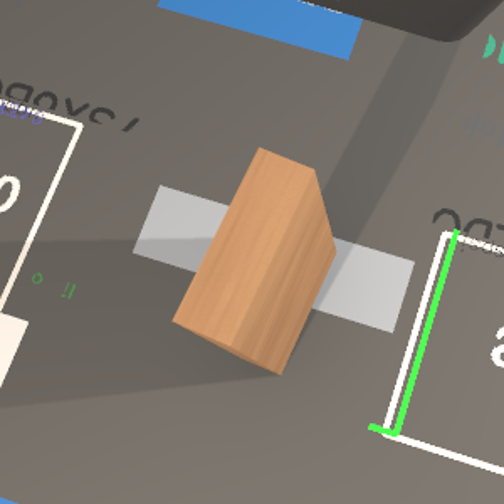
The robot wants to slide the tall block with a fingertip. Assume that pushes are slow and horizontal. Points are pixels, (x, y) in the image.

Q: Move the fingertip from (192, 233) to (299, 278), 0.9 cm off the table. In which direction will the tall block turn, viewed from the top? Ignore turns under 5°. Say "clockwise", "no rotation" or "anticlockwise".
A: clockwise
